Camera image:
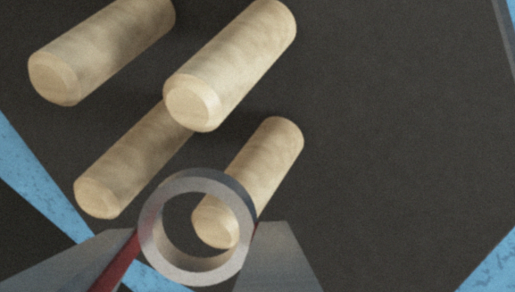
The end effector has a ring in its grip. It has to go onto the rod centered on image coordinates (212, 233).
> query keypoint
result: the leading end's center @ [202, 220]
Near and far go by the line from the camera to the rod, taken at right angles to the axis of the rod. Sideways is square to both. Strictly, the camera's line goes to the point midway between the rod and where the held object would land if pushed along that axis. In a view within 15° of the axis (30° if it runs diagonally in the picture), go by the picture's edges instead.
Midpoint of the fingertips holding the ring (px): [199, 233]
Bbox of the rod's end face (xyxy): [194, 217, 231, 248]
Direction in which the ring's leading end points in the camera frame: [-0.02, -0.24, 0.97]
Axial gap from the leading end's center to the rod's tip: 7.4 mm
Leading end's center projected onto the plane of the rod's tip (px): [218, 198]
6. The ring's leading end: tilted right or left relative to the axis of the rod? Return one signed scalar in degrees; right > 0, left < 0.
-4
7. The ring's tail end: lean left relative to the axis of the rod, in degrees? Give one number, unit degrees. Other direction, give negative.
-4
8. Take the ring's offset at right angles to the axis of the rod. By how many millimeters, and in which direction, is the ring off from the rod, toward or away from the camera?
11.9 mm toward the camera
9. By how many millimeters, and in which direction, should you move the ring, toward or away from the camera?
11.9 mm away from the camera
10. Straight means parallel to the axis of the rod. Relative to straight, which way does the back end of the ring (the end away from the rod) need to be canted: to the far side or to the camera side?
Far side
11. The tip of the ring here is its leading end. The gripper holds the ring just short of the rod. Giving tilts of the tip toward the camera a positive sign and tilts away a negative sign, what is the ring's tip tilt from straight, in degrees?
-32°
